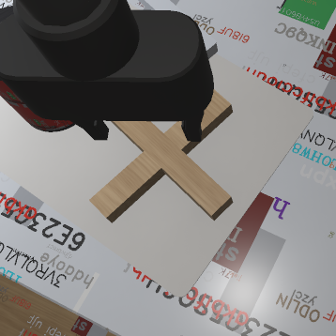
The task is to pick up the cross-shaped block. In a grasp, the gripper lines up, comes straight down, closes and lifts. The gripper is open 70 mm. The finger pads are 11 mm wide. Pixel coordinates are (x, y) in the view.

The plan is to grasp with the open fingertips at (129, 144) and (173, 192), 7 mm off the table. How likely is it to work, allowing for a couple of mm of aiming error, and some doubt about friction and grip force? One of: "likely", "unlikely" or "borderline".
borderline
